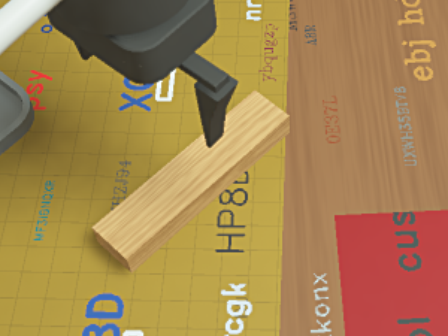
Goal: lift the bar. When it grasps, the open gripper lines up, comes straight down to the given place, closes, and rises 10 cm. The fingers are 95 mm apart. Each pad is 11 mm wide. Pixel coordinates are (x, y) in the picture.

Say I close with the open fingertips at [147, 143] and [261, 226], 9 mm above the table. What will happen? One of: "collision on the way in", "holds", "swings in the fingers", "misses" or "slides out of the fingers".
holds
